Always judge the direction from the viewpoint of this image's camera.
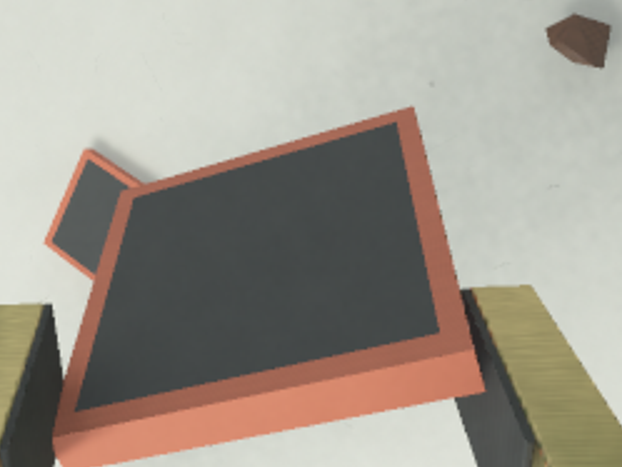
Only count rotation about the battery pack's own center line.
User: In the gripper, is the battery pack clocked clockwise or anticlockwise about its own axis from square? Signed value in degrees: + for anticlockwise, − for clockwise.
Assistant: +16
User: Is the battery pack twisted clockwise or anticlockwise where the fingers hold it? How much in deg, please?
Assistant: Anticlockwise, 16°
